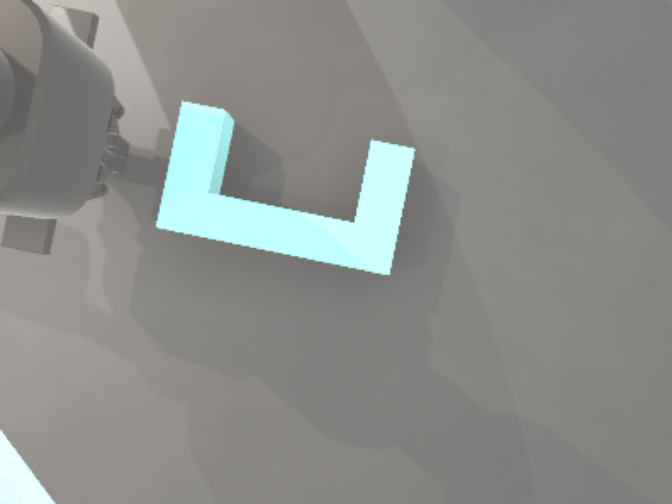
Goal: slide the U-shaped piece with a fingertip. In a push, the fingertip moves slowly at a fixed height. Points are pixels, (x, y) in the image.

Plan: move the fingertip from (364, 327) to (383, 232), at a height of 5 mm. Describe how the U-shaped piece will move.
It slides, and turns counterclockwise by about 25° (seen from above).
